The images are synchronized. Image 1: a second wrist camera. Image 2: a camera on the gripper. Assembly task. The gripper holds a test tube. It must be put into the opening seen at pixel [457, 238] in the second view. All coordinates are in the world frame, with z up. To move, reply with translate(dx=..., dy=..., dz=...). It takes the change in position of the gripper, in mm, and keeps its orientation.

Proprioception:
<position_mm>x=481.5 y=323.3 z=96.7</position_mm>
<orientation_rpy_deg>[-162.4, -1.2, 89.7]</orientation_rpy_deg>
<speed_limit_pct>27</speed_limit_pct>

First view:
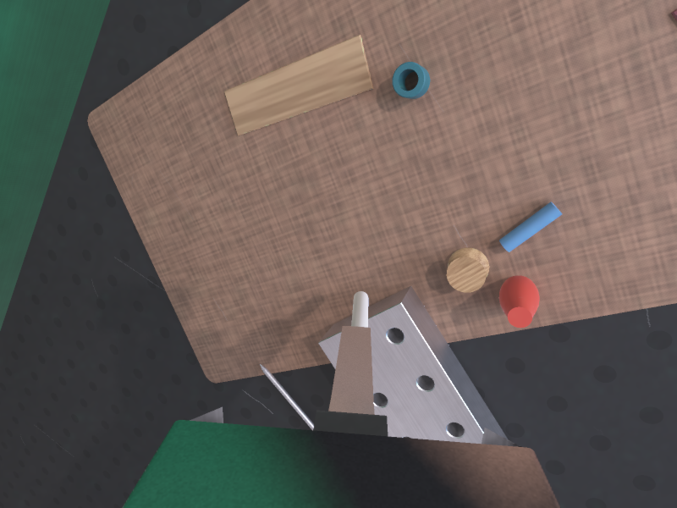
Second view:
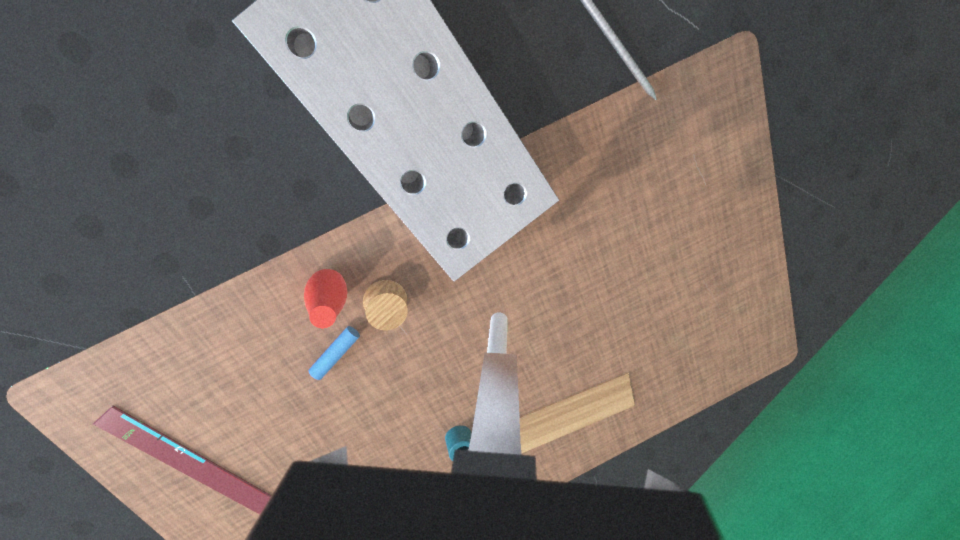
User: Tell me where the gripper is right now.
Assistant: x=481.5 y=323.3 z=96.7
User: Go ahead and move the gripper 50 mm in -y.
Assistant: translate(dx=0.0, dy=-50.0, dz=0.0)
